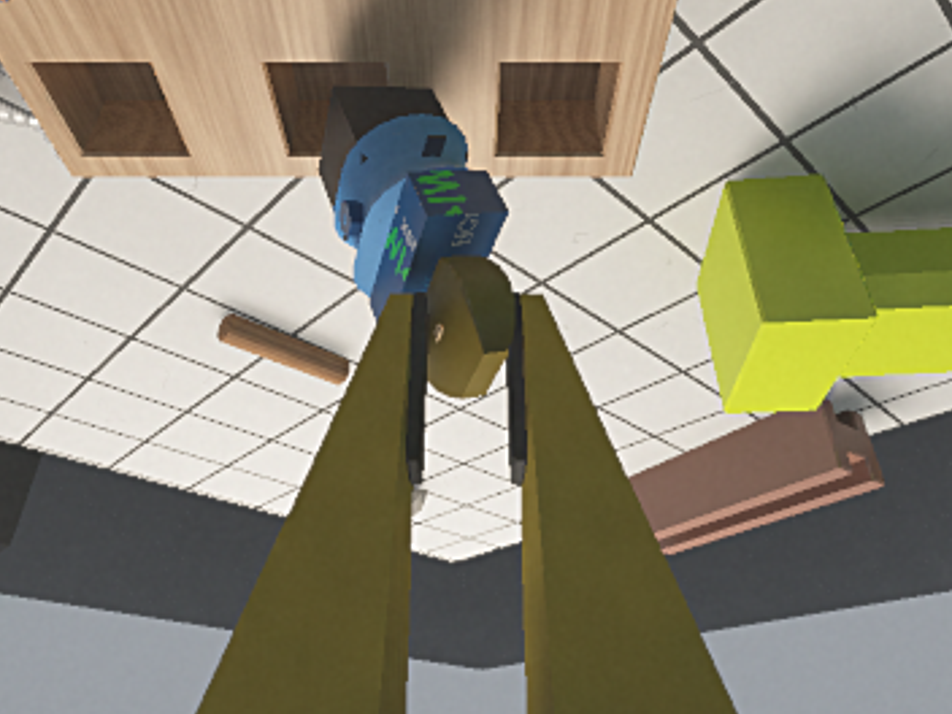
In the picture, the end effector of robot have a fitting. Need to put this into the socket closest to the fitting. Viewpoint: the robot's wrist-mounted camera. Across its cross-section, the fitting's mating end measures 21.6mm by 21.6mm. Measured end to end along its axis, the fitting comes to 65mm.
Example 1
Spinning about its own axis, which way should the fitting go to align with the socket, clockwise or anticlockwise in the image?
It should go anticlockwise.
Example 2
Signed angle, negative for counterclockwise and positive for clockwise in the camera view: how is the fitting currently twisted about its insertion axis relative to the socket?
18°
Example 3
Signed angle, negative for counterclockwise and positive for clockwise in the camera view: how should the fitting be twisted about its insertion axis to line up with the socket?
-18°
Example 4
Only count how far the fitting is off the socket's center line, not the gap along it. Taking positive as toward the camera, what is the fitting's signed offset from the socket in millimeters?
+2.0 mm
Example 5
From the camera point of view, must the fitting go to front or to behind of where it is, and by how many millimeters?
To behind, 2.0 mm
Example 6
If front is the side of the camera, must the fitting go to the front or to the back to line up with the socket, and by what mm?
To the back, 2.0 mm.
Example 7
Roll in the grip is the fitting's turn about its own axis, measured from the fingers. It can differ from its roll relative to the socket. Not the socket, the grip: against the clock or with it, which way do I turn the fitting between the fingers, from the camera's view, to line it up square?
against
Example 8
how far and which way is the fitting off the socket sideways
8.5 mm right
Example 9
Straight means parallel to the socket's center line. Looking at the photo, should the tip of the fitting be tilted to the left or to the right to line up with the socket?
To the right.
